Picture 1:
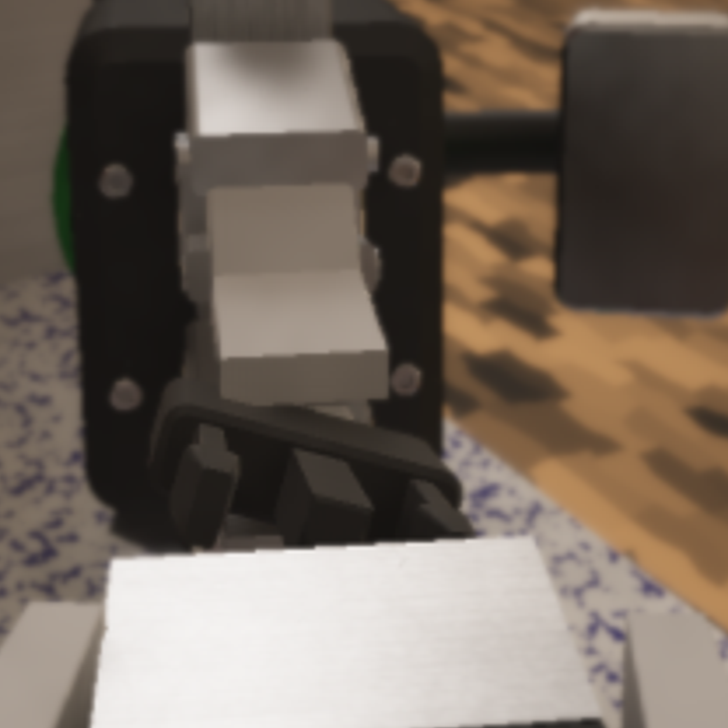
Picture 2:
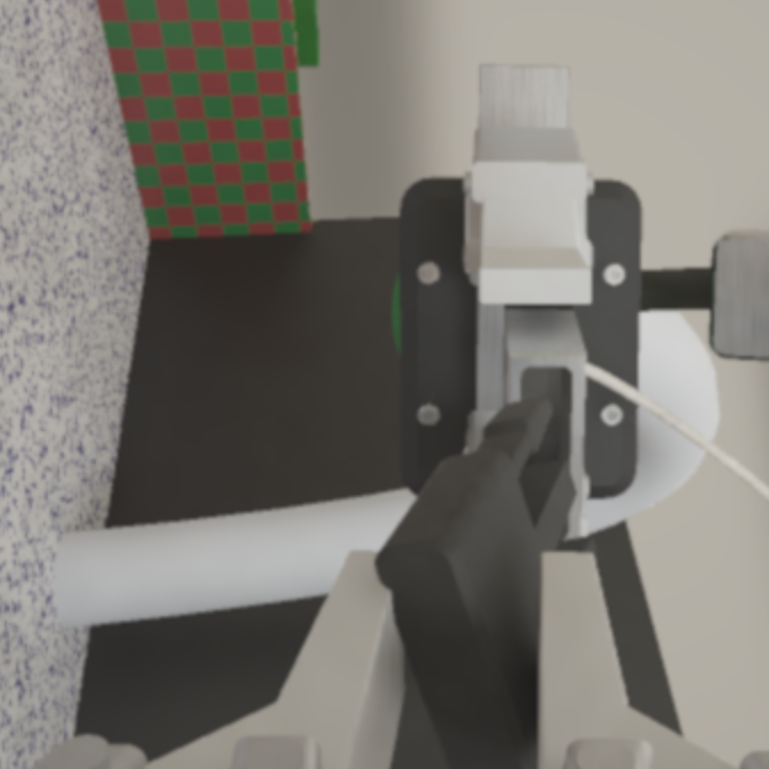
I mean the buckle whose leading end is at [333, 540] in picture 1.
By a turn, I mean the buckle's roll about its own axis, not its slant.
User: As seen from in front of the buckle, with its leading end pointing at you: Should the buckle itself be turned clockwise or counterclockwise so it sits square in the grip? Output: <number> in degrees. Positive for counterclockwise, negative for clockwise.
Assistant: 18.0
